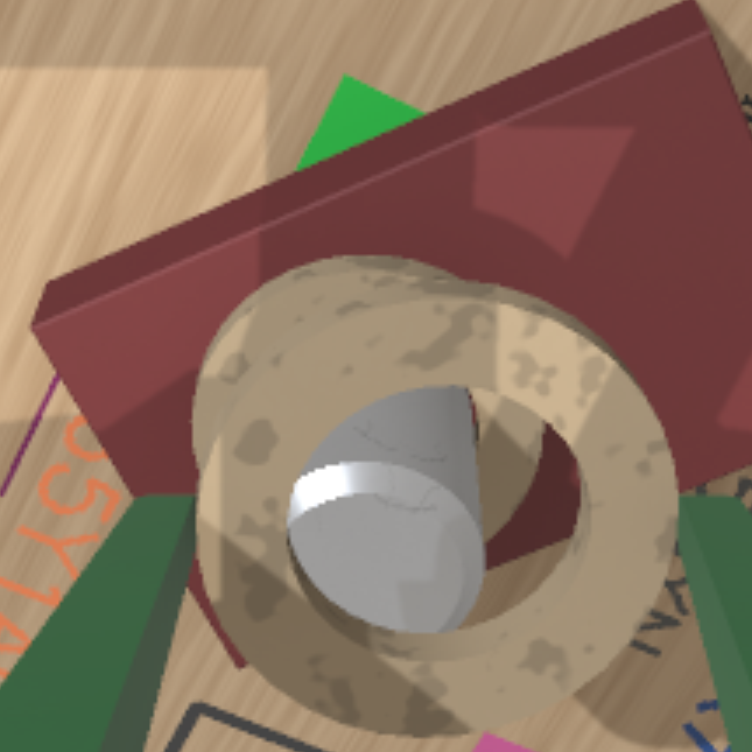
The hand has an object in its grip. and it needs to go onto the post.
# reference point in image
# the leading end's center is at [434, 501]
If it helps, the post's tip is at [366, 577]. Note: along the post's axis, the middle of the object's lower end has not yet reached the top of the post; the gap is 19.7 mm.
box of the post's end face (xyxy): [269, 493, 462, 657]
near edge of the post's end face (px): [364, 493]
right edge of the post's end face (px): [462, 575]
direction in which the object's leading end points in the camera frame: [-0.10, -0.36, 0.93]
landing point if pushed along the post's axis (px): [428, 383]
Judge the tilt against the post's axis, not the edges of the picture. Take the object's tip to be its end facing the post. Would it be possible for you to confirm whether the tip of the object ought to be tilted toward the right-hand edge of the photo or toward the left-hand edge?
It ought to be tilted toward the right-hand edge.
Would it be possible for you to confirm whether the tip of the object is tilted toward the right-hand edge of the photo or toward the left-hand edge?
It is tilted toward the left-hand edge.
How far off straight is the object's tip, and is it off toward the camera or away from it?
5°, away from the camera
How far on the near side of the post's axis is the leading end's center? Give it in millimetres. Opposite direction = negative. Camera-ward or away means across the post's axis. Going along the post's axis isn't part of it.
19.0
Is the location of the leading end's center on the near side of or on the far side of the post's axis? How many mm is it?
near side, 19.0 mm
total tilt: 7°
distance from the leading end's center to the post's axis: 19.8 mm
